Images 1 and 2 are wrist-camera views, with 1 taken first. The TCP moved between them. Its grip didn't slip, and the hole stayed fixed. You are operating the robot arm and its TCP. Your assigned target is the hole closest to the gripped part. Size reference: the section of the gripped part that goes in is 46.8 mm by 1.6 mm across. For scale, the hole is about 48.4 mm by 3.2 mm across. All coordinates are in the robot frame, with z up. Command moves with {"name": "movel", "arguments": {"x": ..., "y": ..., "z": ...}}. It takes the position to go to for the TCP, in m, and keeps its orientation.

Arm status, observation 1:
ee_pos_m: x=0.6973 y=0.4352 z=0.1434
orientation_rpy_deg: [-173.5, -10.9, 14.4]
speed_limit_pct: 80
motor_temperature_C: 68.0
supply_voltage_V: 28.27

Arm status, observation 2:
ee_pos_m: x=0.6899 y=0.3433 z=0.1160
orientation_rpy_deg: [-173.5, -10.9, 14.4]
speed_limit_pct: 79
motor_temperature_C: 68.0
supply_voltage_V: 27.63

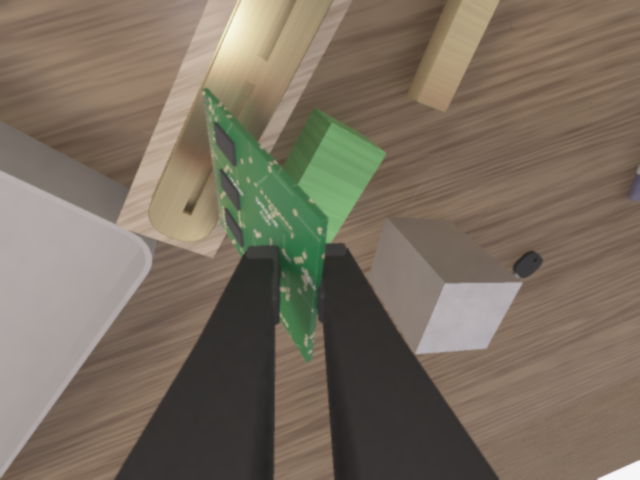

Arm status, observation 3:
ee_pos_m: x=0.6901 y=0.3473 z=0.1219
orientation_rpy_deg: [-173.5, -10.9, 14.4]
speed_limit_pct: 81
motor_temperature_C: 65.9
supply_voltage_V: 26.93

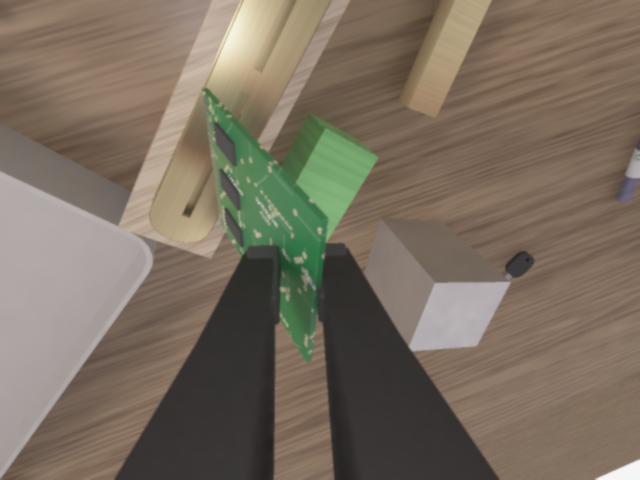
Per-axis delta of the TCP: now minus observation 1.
x=-0.0072 y=-0.0879 z=-0.0215
